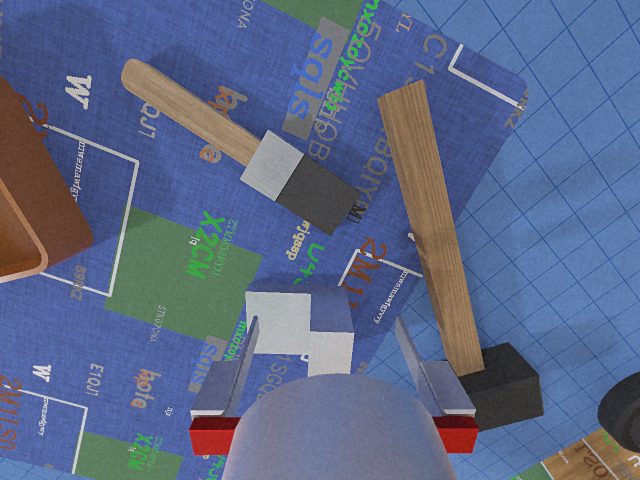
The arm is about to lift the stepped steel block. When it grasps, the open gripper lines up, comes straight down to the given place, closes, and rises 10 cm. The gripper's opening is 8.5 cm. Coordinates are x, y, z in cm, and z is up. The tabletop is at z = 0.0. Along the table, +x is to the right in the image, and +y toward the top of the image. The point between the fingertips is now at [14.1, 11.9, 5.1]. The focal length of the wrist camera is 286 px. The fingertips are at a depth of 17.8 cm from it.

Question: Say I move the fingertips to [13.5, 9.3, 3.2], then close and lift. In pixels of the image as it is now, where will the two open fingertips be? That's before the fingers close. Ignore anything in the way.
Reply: [257, 338] and [376, 338]

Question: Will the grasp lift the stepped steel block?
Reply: Yes.

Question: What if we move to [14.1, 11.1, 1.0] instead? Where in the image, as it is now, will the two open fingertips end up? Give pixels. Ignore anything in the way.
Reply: [269, 300] and [379, 300]

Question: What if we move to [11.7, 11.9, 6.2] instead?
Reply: [214, 337] and [359, 337]

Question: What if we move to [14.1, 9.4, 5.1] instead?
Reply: [261, 357] and [392, 357]

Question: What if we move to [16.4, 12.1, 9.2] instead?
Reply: [290, 373] and [463, 373]

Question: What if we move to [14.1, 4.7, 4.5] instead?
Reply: [267, 402] and [384, 402]
